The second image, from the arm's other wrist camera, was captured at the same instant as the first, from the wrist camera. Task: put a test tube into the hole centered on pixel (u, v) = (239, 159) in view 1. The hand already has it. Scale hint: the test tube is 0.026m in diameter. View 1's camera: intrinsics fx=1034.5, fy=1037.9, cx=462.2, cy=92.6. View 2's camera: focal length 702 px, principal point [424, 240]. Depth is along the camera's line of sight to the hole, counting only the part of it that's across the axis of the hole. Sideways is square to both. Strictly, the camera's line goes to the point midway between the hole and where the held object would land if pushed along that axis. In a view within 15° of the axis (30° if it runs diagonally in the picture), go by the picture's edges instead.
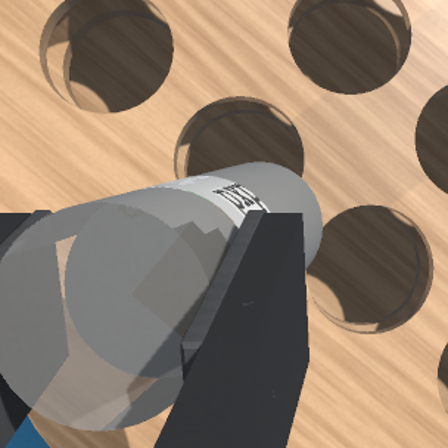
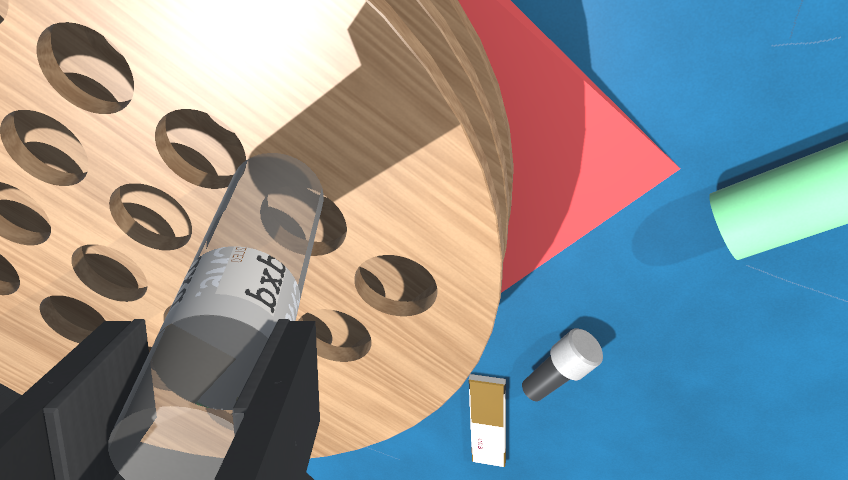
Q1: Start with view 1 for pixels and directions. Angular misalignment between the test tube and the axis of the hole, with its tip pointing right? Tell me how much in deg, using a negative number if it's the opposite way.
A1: 9
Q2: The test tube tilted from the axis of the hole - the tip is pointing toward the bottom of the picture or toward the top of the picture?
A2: up
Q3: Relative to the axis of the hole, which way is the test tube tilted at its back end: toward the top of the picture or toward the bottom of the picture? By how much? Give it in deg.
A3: 7 degrees down
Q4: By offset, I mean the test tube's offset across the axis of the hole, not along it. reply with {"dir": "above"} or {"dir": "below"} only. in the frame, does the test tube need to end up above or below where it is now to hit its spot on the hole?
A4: {"dir": "above"}
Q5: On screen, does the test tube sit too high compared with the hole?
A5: No
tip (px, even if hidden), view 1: [259, 225]
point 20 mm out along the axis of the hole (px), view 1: [234, 152]
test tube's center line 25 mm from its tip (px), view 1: [232, 240]
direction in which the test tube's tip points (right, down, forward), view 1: [0.00, 0.02, 1.00]
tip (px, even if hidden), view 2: [278, 192]
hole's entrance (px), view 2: [303, 222]
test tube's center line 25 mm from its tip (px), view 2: [261, 241]
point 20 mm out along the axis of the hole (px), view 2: [282, 266]
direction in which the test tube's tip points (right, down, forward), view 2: [0.00, -0.55, 0.83]
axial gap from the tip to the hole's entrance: 4 mm
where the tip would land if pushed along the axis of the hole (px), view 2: [282, 184]
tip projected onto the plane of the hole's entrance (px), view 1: [260, 225]
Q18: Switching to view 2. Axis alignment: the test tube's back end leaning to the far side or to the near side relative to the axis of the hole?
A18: near side
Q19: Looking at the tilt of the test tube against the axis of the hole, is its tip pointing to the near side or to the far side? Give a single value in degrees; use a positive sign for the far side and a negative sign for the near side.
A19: 11
